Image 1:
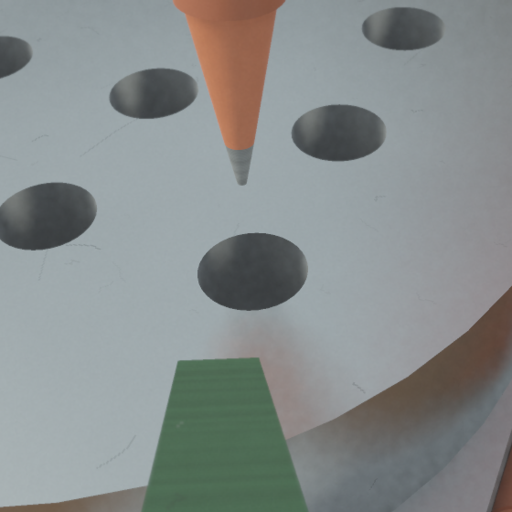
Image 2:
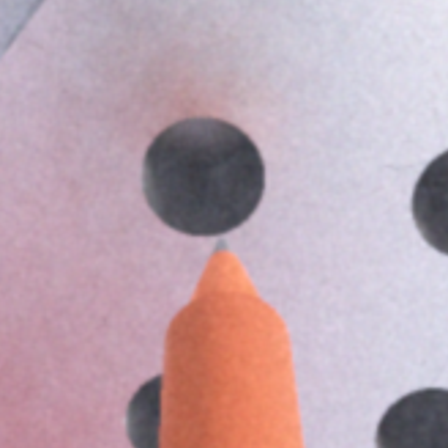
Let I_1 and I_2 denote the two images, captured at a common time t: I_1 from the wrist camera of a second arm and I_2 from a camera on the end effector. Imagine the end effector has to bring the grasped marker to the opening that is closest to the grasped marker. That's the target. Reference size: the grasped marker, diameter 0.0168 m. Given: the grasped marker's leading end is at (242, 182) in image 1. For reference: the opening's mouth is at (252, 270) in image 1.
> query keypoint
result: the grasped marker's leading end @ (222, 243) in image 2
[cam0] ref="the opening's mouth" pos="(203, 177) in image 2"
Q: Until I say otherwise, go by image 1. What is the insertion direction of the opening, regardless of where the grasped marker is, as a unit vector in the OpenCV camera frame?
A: [0.04, 0.65, 0.76]
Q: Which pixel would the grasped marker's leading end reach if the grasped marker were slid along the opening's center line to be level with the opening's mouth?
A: (248, 247)
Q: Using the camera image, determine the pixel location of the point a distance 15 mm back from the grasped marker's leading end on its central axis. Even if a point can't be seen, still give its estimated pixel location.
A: (236, 104)
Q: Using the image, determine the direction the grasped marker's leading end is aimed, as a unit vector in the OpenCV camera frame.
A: [0.01, 0.70, 0.71]
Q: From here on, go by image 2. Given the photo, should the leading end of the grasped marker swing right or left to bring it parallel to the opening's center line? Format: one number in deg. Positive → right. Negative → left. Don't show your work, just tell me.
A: 0
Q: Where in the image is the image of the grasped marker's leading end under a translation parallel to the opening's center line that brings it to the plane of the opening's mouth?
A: (220, 211)
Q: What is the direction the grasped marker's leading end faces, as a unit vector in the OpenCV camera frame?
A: [-0.09, -0.50, 0.86]
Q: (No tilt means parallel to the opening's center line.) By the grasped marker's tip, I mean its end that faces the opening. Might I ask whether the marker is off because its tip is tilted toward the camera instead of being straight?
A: Yes
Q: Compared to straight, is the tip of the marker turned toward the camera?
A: Yes
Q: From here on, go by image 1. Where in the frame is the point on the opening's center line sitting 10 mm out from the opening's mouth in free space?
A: (248, 228)
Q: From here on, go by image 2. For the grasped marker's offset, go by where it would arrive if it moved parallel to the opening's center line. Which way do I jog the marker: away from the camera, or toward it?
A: toward
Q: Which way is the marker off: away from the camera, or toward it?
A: away
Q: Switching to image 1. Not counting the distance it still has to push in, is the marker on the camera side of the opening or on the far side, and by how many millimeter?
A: On the far side, 6.2 mm.
